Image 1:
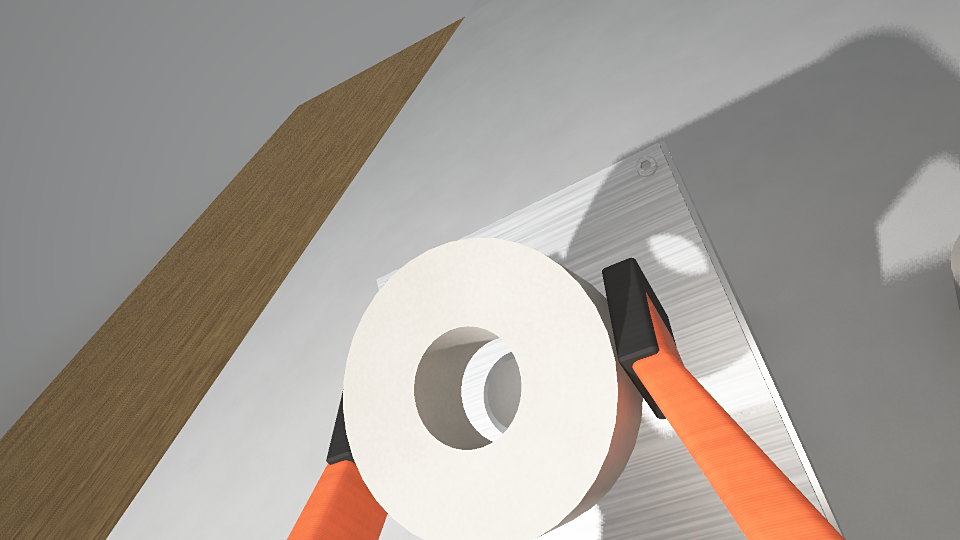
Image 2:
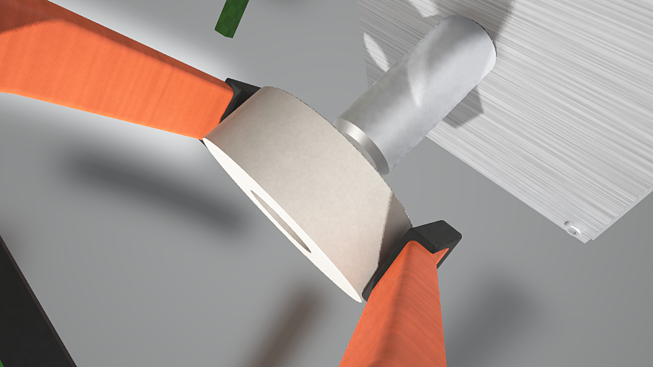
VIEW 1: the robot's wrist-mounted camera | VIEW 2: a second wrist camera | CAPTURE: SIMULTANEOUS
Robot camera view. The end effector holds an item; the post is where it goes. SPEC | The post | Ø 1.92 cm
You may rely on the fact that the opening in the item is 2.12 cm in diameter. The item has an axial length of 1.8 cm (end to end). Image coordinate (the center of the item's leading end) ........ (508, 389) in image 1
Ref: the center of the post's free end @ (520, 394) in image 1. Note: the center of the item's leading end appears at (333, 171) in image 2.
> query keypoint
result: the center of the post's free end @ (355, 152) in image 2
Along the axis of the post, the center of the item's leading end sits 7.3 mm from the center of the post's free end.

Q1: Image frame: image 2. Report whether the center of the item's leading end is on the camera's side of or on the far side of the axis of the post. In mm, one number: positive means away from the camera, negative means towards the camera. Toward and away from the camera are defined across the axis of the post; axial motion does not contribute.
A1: +0.7
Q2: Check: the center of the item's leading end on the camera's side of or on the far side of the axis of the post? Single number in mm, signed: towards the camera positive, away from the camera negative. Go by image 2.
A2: -0.7
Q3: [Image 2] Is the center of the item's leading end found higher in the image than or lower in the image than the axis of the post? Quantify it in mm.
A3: Higher, 0.4 mm
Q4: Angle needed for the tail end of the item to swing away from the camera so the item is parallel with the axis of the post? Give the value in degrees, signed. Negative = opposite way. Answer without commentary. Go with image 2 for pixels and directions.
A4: 0
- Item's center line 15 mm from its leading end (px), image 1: (473, 387)
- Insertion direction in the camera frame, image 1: [0.45, 0.20, 0.87]
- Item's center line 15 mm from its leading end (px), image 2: (290, 212)
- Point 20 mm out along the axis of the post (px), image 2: (298, 207)
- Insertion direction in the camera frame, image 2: [0.70, -0.68, 0.20]
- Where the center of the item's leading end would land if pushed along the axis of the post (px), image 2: (353, 152)
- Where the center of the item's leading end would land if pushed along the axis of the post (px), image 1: (522, 391)
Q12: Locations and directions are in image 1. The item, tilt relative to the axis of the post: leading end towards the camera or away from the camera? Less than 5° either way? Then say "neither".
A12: neither
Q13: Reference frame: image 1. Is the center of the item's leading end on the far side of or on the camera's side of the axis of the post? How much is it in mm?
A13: Camera's side, 0.5 mm
